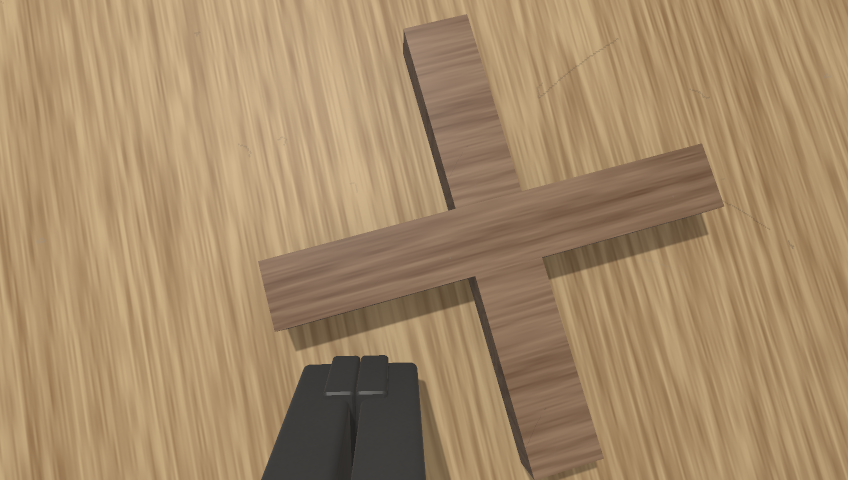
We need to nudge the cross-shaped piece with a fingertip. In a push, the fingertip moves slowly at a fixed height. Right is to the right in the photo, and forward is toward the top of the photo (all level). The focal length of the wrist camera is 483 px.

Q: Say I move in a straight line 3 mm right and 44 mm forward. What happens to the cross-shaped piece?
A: It slides, and turns clockwise by about 25° (seen from above).

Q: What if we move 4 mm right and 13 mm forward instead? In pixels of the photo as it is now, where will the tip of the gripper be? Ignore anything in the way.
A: [378, 347]
